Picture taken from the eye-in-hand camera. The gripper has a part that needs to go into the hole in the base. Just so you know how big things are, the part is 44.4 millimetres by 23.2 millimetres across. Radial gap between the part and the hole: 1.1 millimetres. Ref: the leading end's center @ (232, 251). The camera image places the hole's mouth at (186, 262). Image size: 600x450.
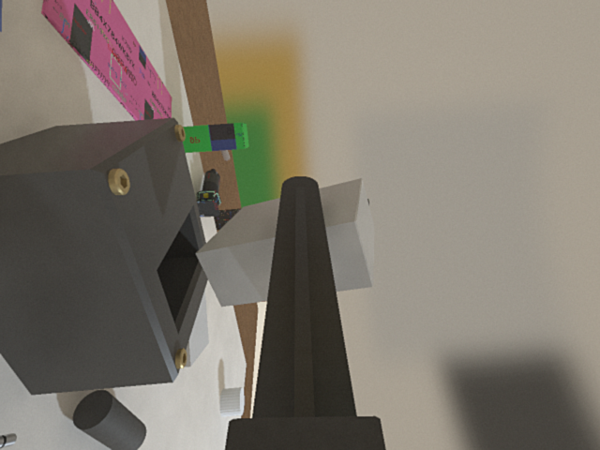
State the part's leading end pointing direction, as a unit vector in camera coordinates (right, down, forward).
[-0.93, 0.19, 0.32]
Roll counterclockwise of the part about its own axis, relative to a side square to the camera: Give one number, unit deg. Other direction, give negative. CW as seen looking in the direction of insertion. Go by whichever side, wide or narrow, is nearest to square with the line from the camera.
24
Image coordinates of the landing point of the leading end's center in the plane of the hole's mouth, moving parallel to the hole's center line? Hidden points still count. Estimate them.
(187, 254)
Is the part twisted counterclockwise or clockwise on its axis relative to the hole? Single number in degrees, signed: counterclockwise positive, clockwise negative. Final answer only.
-6
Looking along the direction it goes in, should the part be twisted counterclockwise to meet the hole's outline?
Yes.
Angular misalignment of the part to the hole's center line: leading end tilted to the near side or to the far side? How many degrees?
20° to the far side
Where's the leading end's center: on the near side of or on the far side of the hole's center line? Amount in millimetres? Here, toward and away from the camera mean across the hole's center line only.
1.5 mm to the far side
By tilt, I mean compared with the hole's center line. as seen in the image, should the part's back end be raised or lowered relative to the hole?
it should be lowered.
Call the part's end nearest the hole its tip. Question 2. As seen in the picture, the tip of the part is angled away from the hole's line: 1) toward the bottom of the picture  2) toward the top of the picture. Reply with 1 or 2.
1
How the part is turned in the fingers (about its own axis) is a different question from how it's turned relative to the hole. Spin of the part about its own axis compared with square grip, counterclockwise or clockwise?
Clockwise
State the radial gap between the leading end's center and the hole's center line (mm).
3.4
